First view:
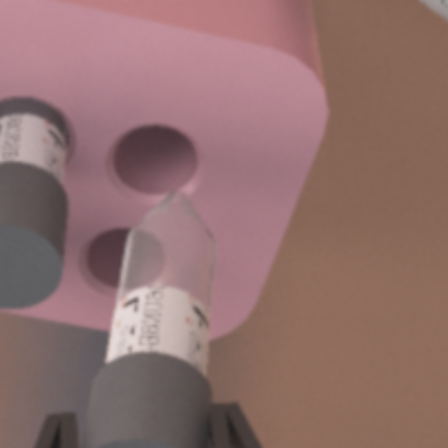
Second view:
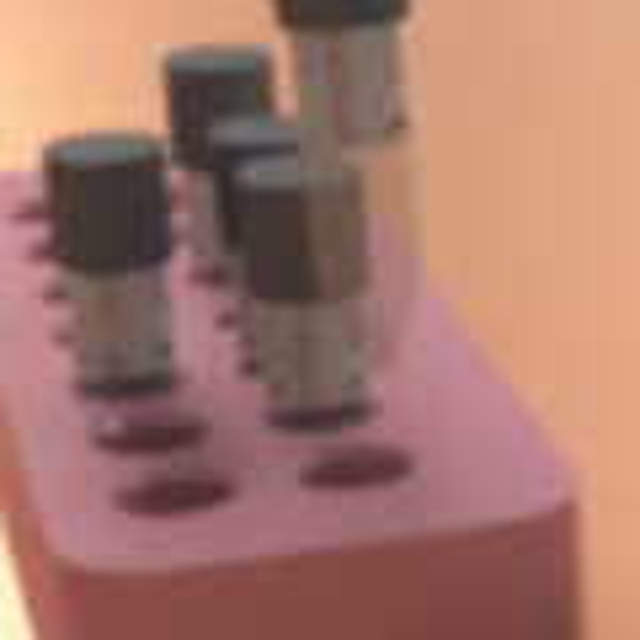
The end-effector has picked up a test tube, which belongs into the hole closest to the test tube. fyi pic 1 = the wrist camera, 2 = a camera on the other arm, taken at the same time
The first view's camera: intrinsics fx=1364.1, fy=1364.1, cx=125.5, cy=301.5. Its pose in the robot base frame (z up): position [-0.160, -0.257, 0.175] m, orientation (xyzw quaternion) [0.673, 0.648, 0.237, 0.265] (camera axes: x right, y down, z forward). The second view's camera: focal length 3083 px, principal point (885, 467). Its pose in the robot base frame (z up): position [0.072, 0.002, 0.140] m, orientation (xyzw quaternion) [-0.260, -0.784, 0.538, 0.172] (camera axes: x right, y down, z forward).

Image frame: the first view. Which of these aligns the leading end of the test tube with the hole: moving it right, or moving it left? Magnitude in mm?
left, 2.8 mm
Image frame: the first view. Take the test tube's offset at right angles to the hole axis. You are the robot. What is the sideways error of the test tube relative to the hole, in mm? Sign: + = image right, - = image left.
+2.8 mm
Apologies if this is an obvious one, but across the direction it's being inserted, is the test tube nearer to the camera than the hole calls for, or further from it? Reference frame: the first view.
nearer
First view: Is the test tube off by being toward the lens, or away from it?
Toward the lens, 2.7 mm.
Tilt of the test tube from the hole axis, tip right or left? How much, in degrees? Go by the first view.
right, 5 degrees
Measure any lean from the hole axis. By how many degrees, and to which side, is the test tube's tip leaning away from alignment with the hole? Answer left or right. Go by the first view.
5 degrees, right
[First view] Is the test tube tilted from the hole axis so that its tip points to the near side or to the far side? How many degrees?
0 degrees
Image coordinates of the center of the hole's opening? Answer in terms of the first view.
(155, 165)
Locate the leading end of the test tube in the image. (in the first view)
(177, 199)
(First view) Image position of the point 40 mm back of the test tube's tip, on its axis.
(147, 435)
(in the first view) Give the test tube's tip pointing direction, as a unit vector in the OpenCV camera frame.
[0.11, -0.66, 0.74]
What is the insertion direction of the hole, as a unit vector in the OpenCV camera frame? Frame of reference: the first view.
[0.02, -0.66, 0.75]
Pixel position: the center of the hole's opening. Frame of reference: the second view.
(351, 467)
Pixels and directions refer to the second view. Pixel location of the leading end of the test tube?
(381, 366)
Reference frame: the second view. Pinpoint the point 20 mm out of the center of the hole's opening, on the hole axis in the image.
(336, 276)
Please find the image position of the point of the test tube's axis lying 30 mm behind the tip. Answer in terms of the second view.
(348, 64)
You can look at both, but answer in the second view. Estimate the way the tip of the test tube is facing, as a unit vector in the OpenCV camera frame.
[0.06, 0.95, 0.30]
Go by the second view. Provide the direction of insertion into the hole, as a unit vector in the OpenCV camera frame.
[0.01, 0.93, 0.36]
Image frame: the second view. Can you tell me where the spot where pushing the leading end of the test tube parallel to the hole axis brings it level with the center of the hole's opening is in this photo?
(388, 469)
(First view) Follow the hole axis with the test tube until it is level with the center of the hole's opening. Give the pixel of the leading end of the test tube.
(177, 148)
